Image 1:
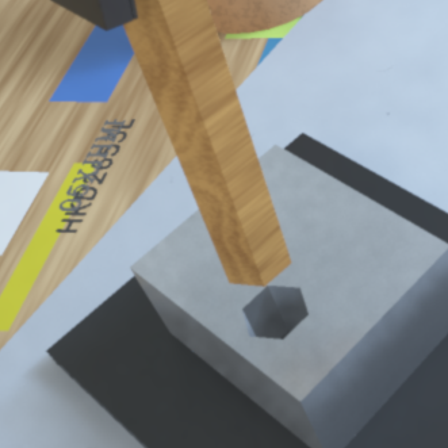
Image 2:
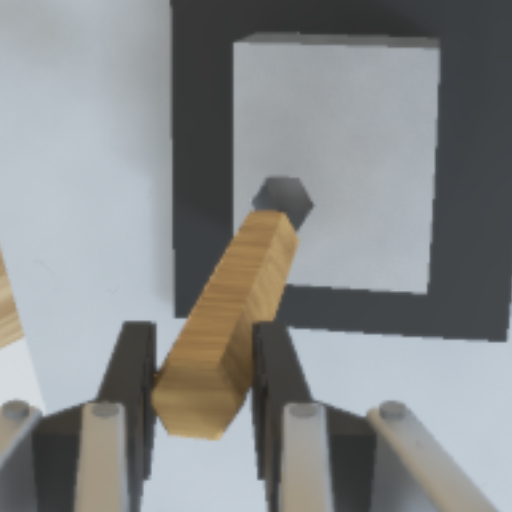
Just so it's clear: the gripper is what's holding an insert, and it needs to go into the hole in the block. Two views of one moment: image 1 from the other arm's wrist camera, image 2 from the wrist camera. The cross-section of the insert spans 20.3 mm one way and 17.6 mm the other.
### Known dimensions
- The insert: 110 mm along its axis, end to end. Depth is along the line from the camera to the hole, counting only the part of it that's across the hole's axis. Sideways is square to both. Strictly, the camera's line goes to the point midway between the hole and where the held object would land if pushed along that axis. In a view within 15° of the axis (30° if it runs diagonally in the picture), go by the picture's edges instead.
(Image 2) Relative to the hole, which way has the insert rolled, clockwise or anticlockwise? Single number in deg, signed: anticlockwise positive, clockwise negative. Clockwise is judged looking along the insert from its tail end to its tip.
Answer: 0
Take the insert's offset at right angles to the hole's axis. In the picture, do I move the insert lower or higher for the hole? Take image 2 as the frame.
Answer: Move it higher in the picture.
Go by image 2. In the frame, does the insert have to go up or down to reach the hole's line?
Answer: It has to go up in the frame.
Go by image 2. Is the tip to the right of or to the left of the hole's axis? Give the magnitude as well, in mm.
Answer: Left, 0.1 mm
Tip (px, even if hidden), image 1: (258, 262)
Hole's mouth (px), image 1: (275, 311)
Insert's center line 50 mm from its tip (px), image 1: (208, 128)
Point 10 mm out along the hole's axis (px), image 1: (266, 292)
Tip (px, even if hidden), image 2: (267, 237)
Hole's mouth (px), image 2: (282, 203)
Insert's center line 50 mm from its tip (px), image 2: (241, 295)
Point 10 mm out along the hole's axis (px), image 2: (277, 211)
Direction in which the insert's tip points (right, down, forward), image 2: [0.20, -0.21, 0.96]
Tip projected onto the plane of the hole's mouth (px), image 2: (281, 213)
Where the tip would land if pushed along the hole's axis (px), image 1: (282, 317)
